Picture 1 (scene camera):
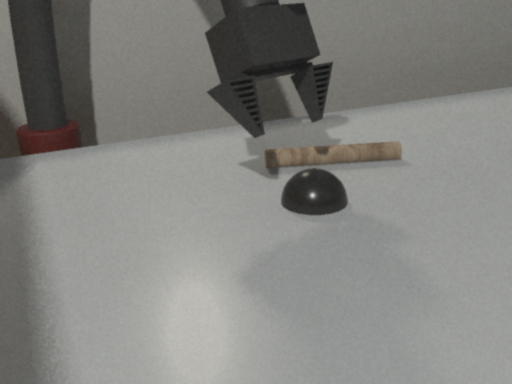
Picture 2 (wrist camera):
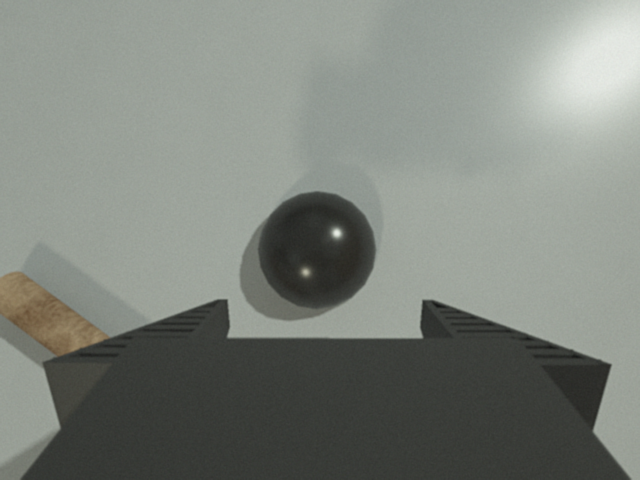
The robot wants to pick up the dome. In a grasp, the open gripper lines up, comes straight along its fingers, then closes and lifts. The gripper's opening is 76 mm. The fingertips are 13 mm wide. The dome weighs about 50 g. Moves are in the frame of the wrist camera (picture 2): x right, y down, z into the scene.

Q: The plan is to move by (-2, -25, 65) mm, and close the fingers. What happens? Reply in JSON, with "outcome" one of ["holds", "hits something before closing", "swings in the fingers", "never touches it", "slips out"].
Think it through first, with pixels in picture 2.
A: Open fingertips: (251, 248) and (387, 248)
Their height above the table: 10 mm
Way in: clear.
The fingers overlap it by 25 mm from their tips.
Width at the pads: 64 mm
Once gripped, the pads press on it about 20° from head-on.
Weight: about 50 g
Center of mass: (316, 248)
The pads can hold that.
Answer: {"outcome": "holds"}

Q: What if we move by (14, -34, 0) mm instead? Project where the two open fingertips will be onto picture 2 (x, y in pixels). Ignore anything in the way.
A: (264, 226) and (456, 226)

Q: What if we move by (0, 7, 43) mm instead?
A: (248, 311) and (399, 311)

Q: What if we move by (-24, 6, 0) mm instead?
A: (168, 327) and (359, 327)

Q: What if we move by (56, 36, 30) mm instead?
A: (362, 377) and (524, 378)
